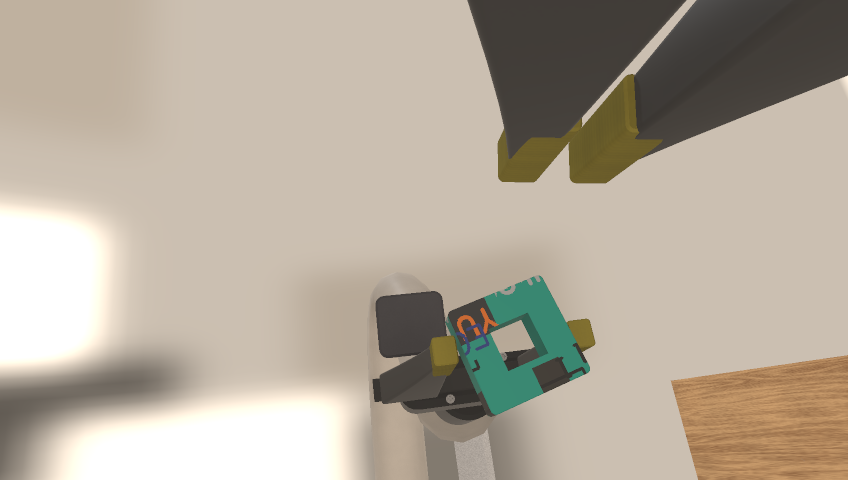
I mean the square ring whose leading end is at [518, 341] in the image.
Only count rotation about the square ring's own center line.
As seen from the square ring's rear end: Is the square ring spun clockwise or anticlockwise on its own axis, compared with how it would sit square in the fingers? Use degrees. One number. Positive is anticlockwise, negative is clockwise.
-15.6
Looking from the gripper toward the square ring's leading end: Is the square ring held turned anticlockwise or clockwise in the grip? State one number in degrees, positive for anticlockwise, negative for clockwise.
-15.6
